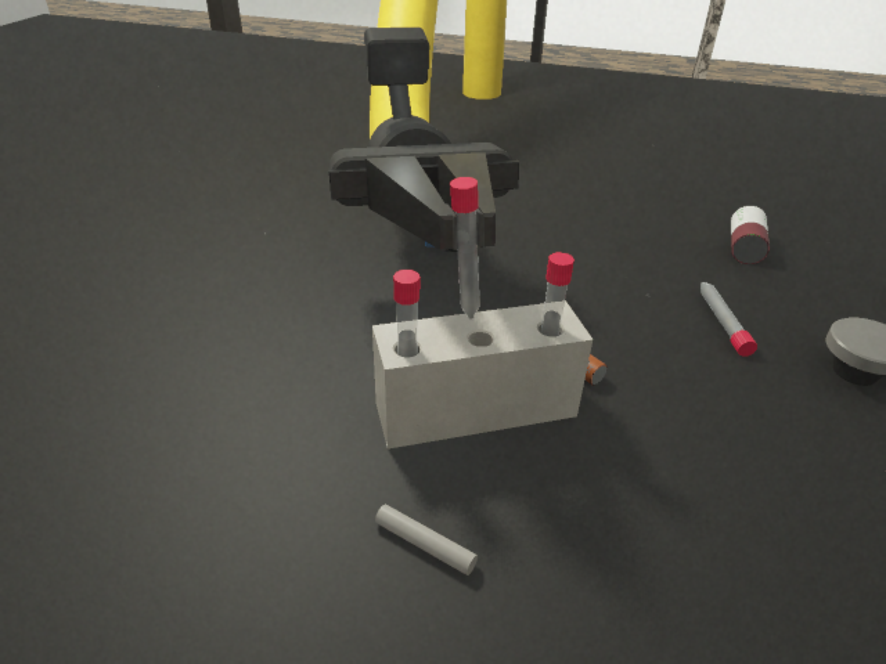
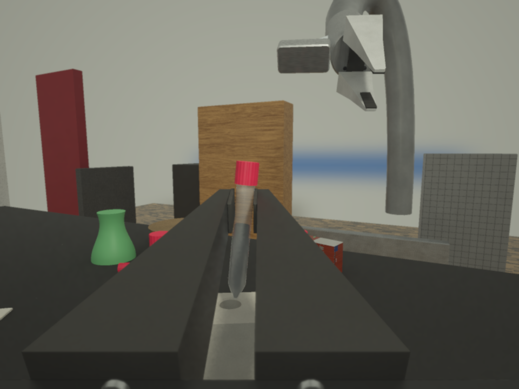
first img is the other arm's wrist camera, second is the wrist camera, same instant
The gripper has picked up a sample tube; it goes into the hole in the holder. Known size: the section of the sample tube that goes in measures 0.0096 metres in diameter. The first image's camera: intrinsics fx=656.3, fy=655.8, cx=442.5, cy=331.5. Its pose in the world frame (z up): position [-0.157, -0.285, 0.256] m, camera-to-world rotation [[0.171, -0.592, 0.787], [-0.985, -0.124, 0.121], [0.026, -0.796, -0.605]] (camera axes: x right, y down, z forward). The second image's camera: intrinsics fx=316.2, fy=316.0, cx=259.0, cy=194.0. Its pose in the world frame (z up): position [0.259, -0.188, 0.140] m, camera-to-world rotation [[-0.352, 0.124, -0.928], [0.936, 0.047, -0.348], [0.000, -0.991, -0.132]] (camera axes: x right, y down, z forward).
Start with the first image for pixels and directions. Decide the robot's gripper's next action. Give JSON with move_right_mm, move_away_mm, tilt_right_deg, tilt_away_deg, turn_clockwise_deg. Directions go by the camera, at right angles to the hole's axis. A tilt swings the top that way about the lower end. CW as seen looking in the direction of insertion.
{"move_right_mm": 5.5, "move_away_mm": -6.6, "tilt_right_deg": 5, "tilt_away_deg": 2, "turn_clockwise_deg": 0}
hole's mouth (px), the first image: (480, 338)
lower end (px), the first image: (471, 319)
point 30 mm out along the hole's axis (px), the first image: (484, 288)
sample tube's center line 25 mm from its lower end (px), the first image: (468, 277)
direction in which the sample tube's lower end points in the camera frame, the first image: [0.07, 0.78, 0.62]
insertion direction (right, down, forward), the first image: [-0.03, 0.80, 0.60]
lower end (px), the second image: (235, 298)
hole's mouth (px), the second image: (230, 303)
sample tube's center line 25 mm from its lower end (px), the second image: (239, 254)
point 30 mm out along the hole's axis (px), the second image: (229, 252)
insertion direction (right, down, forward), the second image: [0.00, 0.99, 0.13]
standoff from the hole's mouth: 6.5 mm
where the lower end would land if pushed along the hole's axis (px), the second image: (235, 309)
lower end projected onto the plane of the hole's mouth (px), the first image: (470, 329)
